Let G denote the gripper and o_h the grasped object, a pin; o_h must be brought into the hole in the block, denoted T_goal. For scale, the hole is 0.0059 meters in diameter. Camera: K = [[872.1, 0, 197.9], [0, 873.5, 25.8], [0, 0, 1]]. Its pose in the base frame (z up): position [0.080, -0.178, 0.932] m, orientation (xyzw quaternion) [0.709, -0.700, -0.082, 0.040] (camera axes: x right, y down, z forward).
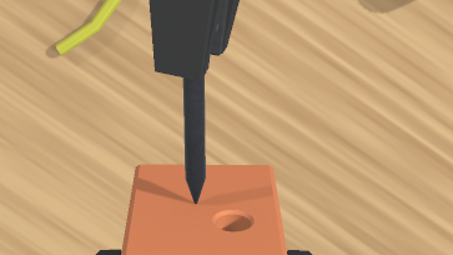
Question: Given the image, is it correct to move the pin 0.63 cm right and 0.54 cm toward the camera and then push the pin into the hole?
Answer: Not yet. Tilt the pin's rear end 6° away from the camera, pivoting on its leading end. Then make that move, and slide it straight in.
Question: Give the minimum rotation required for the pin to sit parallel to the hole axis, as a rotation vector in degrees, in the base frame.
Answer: [0, 6, 0]
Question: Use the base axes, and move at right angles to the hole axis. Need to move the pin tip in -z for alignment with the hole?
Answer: No
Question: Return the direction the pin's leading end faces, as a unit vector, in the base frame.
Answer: [-0.97, -0.01, -0.24]
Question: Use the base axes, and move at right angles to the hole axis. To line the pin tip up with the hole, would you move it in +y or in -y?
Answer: -y
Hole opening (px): (233, 220)
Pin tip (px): (195, 203)
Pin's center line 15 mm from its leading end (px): (194, 127)
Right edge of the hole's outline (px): (250, 220)
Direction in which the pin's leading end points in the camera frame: [0.01, 0.92, 0.40]
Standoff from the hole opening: 0.01 cm
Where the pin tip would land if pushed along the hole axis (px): (195, 204)
